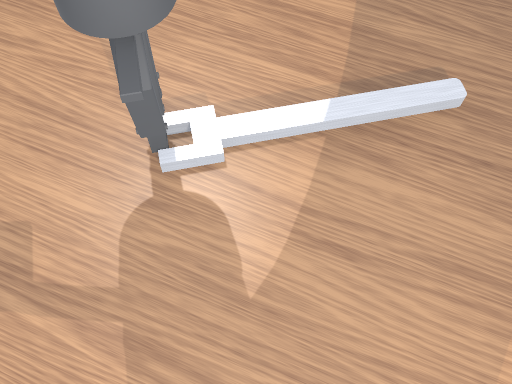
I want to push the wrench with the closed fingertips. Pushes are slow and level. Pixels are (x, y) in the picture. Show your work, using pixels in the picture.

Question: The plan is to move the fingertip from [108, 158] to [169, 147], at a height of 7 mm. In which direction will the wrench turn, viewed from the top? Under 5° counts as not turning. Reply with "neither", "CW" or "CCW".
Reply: Center of mass: [300, 118]
Looking along the push, its line passes 6 mm right of the center of mass.
The fingertip meets that side 56° from head-on, so it slides along it, and the force ends up near the center of mass.
Answer: neither
